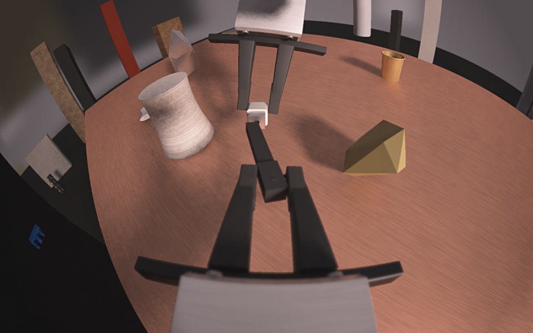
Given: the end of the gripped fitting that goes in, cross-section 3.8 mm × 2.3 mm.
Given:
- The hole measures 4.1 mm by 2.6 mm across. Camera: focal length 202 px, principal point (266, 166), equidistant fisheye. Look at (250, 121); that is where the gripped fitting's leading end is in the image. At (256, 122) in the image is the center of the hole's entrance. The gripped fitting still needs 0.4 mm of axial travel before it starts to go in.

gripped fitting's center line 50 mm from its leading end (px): (265, 165)
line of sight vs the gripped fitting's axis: 30 degrees
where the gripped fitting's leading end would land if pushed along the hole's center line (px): (250, 121)
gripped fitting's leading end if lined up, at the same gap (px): (256, 122)
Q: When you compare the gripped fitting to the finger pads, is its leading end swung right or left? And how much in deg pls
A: left, 14 degrees
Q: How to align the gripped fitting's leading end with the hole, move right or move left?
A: right
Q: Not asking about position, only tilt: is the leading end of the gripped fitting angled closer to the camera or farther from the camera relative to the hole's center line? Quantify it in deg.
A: closer, 1 degree
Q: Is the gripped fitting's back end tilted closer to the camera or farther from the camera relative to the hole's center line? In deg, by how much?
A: farther, 1 degree
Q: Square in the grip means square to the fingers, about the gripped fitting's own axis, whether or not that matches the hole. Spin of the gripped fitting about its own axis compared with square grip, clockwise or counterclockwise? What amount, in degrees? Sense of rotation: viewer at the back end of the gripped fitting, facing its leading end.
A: Unclear from this view: somewhere between 29 degrees clockwise and 21 degrees counterclockwise. A closer look or another angle would help.
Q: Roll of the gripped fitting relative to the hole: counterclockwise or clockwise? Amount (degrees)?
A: Unclear from this view: somewhere between 35 degrees clockwise and 16 degrees counterclockwise. I'd look again from closer, or from another side.
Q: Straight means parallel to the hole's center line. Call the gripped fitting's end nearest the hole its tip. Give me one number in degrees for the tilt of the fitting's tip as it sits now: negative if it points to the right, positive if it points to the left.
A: +15°
